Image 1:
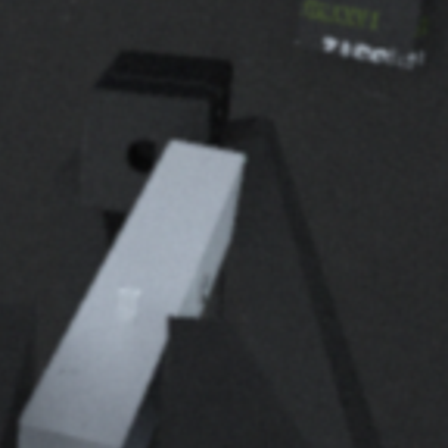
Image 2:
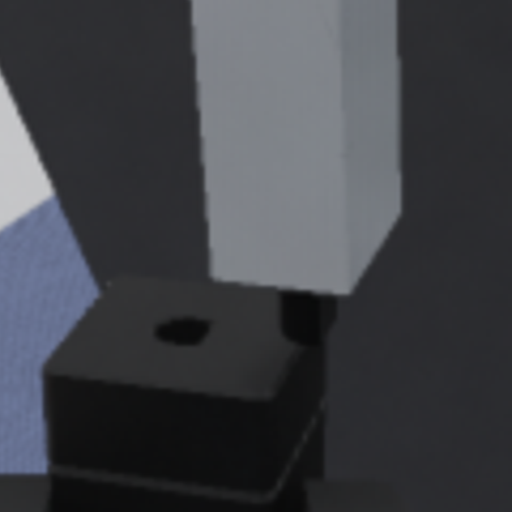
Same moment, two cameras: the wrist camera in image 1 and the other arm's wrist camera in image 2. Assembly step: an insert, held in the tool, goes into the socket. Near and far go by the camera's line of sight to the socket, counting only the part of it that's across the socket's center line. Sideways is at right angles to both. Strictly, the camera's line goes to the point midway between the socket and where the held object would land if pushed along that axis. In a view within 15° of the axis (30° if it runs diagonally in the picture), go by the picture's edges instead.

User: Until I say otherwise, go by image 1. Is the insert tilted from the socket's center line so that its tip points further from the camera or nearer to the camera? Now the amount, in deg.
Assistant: Nearer, 6 degrees
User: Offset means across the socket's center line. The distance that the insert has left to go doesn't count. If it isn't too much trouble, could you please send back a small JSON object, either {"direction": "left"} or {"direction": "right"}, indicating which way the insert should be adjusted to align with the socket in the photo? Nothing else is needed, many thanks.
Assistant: {"direction": "left"}
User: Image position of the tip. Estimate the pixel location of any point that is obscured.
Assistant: [210, 169]
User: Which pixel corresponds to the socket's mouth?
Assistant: [143, 157]
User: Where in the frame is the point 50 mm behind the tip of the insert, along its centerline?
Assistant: [126, 350]
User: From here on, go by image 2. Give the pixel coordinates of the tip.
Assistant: [312, 330]
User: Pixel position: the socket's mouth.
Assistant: [187, 329]
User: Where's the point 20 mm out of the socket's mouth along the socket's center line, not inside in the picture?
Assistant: [184, 69]
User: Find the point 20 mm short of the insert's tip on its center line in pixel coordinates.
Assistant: [300, 72]
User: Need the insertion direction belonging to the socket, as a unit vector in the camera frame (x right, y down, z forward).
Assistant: [0.05, 0.87, 0.49]
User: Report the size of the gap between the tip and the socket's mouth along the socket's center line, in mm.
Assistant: 1.2 mm
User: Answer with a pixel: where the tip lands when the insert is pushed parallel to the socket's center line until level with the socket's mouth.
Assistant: [311, 345]
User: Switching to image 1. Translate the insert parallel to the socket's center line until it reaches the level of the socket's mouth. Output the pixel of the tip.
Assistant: [211, 166]
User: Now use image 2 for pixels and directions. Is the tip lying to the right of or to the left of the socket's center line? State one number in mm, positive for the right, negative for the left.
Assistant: 9.1
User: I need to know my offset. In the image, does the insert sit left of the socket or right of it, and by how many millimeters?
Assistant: Right of it, 9.1 mm
